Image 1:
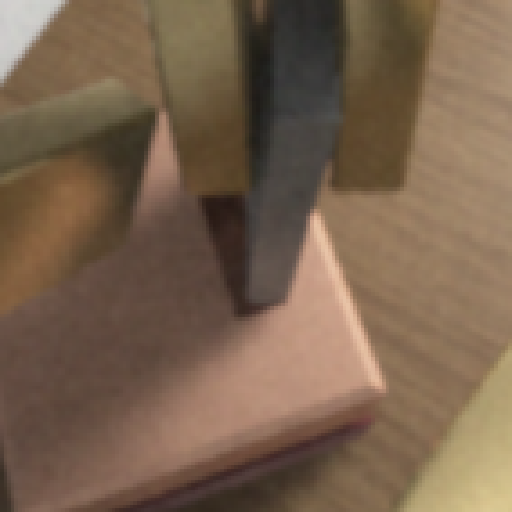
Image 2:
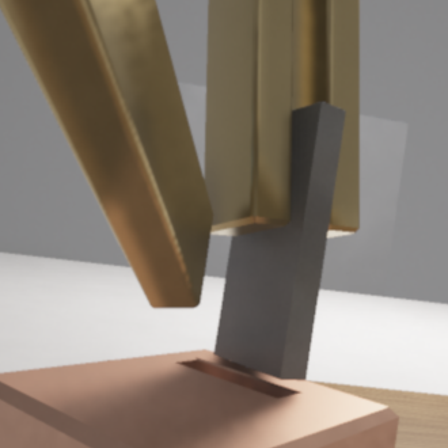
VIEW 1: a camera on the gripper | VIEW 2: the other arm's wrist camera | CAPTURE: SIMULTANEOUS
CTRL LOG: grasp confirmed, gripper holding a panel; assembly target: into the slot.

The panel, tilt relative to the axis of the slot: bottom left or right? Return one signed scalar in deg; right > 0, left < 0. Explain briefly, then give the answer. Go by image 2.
Bottom at (256, 366)
50 mm back along its center line: (289, 146)
If it were straight, that would be at (286, 141)
The difference has a component of 5.0 px right
At about 4.52 px/mm, that's 5.0 / 4.52 = 1.1 mm
Its top leans asin(1.1 / 50) = 1° that way, so its bottom points left
So: -1
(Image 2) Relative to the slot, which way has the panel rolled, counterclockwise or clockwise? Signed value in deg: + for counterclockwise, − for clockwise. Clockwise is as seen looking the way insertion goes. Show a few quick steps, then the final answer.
Across its bottom, its midline runs from (243, 366) to (268, 367)
Matched to the slot, that would run from (246, 367) to (265, 366)
So it's rolled about 19° clockwise
So: -19
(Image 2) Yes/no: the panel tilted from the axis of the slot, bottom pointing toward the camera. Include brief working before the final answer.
If it were straight, the panel would be seen about 76° from end-on
It's seen about 82° from end-on
Its top leans 82 - 76 = 6° away from the camera, so its bottom points toward the camera
So: Yes
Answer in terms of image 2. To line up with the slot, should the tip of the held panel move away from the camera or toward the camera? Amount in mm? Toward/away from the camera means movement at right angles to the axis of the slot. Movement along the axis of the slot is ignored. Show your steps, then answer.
Image 2: bottom at (256, 366), slot at (233, 375)
Image 1: bottom at (267, 213), slot at (230, 221)
Let g be the gap along the axis, d the offset away from image 2's camera, and s the offset to the right in image 2
s ≈ 4.7 mm
In image 2 it looks 2.4 mm out along the axis: 0.97 g + 0.25 d = 2.4
In image 1 it looks 0.6 mm out along the axis: 0.32 g + 0.75 d - 0.59 s = 0.6
Solving: g = 1.5 mm, d = 3.9 mm
So: 3.9 mm toward
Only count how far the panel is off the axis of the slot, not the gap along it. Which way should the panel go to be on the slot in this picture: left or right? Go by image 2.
left
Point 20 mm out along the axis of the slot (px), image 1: (224, 177)
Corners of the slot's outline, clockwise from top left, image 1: (182, 146), (223, 133), (282, 303), (238, 318)
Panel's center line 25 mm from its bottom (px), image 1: (280, 140)
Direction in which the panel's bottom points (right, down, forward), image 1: [-0.08, 0.49, 0.87]
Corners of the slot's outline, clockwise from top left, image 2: (171, 360), (196, 357), (300, 392), (277, 397)
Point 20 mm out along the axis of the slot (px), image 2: (245, 283)
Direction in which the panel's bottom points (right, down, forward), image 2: [-0.15, 0.99, -0.06]
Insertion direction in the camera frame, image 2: [-0.14, 0.99, 0.04]
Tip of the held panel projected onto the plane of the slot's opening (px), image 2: (255, 373)
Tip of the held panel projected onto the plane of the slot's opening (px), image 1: (267, 216)
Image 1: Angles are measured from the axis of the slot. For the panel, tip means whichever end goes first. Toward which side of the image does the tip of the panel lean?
Left
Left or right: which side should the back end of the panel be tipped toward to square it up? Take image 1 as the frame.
Left
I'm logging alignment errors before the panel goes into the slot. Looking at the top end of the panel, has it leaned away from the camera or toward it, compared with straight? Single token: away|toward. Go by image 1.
away
